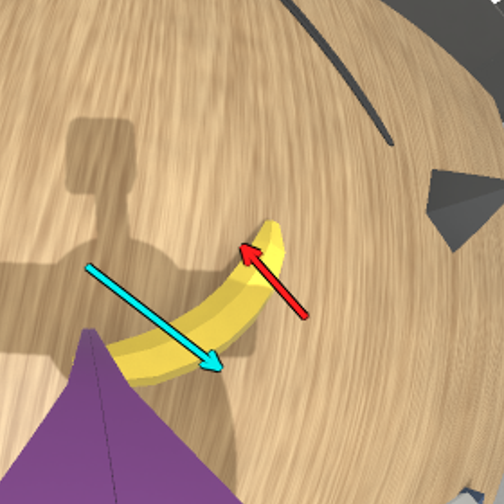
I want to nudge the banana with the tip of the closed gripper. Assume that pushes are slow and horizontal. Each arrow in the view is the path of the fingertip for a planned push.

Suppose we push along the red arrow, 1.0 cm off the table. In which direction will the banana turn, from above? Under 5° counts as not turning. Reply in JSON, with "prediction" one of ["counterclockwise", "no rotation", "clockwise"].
{"prediction": "counterclockwise"}
